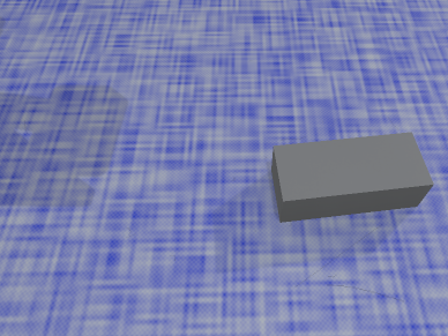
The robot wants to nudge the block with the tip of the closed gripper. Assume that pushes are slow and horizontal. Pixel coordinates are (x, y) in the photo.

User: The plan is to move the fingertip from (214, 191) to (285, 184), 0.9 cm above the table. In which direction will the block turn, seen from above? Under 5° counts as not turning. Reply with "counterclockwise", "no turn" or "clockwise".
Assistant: no turn
